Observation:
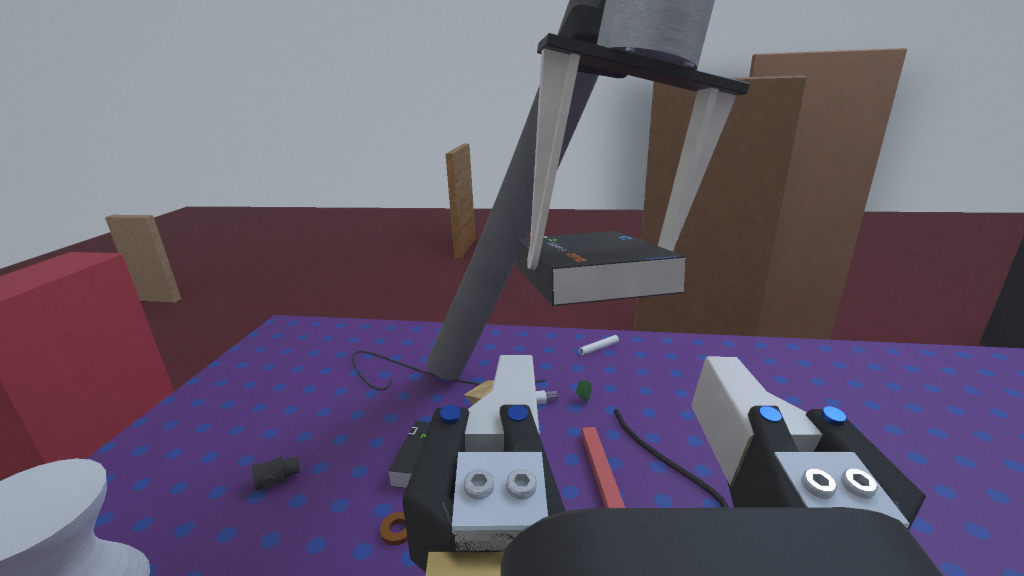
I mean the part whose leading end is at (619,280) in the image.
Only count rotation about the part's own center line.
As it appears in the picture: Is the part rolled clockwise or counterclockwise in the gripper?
counterclockwise
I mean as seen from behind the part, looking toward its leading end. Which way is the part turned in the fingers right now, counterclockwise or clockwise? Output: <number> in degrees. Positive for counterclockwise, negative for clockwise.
-13
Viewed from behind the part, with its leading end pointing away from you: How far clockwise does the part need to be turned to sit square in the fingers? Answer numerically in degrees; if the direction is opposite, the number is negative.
-13
